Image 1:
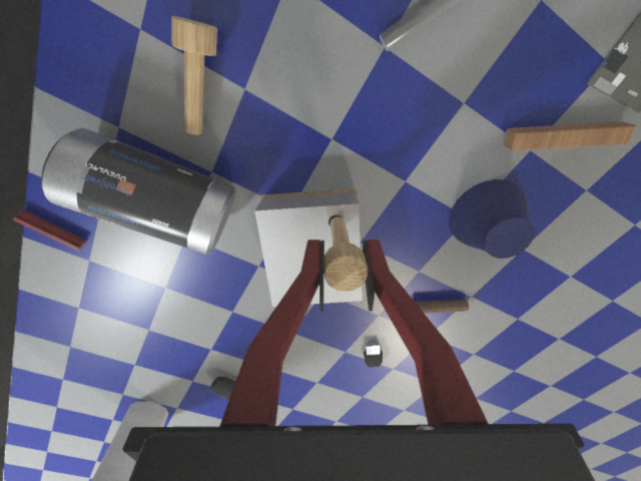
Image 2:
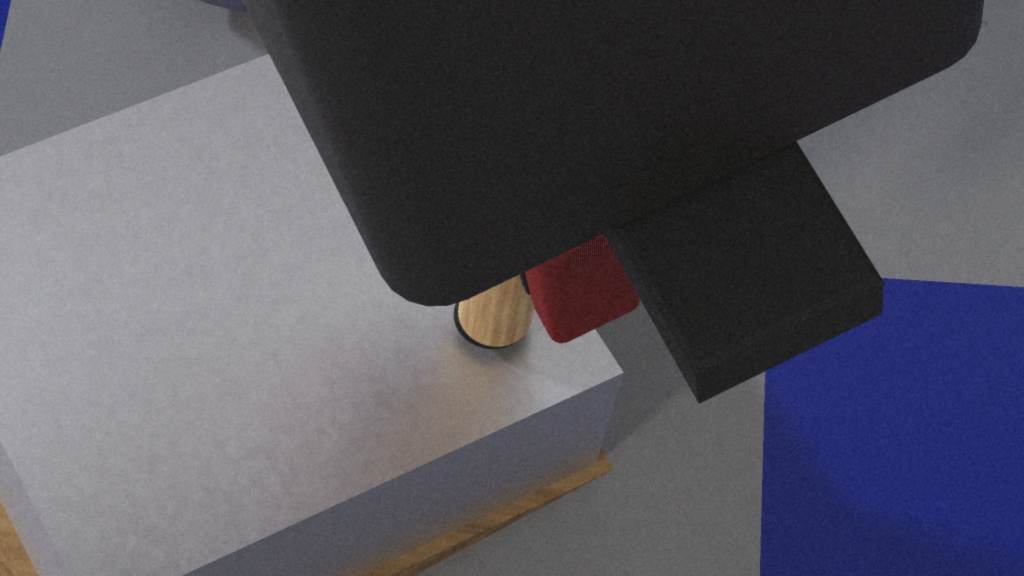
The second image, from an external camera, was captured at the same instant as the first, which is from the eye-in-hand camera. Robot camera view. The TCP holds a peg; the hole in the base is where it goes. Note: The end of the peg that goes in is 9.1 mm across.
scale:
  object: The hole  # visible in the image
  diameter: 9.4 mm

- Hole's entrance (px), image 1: (335, 221)

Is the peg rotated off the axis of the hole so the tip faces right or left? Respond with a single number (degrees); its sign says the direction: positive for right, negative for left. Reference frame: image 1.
-2
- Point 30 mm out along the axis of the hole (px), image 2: (518, 179)

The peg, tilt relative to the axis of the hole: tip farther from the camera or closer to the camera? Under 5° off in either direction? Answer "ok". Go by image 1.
ok
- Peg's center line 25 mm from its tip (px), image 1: (341, 244)
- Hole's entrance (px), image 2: (491, 316)
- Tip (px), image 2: (495, 313)
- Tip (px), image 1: (337, 224)
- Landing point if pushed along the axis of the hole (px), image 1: (337, 222)

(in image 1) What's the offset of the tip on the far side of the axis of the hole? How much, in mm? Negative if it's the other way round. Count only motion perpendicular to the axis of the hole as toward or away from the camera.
+0.4
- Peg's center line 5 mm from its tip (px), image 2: (499, 293)
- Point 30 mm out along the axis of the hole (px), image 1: (337, 244)

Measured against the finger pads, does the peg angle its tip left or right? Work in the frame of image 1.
Left
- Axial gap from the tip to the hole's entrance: 2.6 mm
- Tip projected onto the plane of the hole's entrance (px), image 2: (493, 324)
